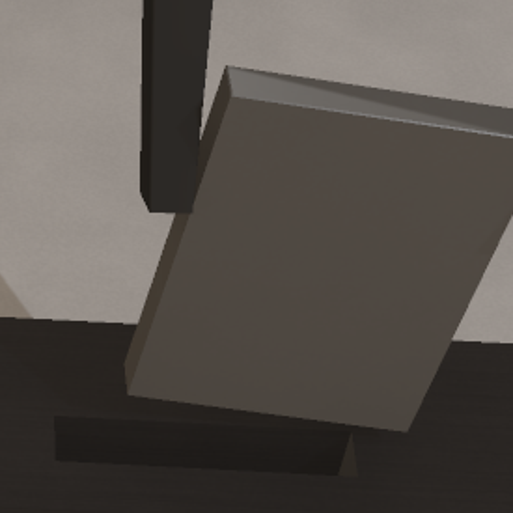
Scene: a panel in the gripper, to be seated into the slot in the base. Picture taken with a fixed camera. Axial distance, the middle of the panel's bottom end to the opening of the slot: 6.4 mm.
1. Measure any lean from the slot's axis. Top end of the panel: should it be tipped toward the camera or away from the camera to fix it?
toward

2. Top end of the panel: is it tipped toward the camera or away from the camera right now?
away

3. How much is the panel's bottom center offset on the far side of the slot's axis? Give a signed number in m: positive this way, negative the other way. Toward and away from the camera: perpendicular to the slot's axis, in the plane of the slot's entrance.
0.0057

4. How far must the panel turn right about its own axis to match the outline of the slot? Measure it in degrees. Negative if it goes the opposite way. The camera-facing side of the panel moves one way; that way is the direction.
-1

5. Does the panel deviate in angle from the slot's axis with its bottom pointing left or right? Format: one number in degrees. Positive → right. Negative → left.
-6
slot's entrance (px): (204, 446)
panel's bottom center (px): (265, 398)
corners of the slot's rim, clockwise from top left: (54, 415), (351, 431), (357, 476), (55, 460)
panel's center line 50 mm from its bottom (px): (381, 115)
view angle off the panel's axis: 51°
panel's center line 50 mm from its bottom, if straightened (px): (334, 127)
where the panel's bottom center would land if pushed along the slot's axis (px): (257, 428)
